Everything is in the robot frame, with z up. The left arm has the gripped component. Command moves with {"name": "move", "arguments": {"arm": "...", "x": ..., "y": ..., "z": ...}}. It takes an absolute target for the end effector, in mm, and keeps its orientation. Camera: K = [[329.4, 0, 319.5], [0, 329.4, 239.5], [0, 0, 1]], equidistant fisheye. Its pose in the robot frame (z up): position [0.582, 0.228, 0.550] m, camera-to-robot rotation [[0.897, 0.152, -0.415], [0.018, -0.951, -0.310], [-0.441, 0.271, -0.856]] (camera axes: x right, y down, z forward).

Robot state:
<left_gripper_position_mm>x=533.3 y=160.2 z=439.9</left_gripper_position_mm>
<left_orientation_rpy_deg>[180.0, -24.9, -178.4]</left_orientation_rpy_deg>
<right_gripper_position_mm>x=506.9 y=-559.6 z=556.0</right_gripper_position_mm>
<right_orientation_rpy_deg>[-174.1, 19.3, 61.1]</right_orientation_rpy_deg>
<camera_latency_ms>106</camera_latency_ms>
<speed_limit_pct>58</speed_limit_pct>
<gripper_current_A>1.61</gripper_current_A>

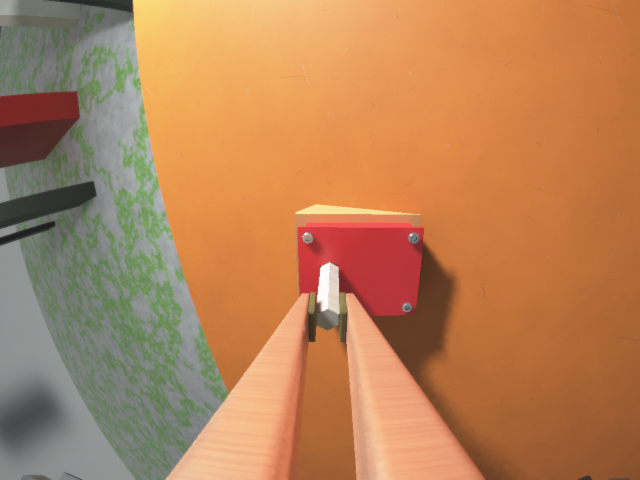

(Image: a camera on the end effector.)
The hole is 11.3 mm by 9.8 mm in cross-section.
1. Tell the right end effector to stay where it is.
{"name": "move", "arguments": {"arm": "right", "x": 506.9, "y": -559.6, "z": 556.0}}
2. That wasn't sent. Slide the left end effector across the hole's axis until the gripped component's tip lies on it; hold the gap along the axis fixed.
{"name": "move", "arguments": {"arm": "left", "x": 533.2, "y": 160.3, "z": 440.0}}
